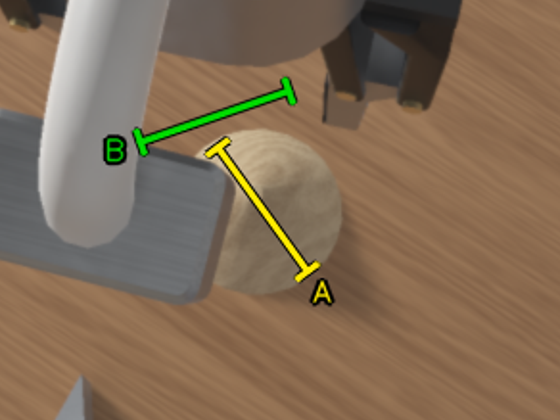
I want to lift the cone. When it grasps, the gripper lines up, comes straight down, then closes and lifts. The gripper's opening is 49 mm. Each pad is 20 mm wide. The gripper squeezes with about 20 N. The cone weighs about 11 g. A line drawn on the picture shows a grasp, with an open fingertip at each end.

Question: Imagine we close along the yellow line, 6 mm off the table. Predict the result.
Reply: It slips out of the fingers as they lift.
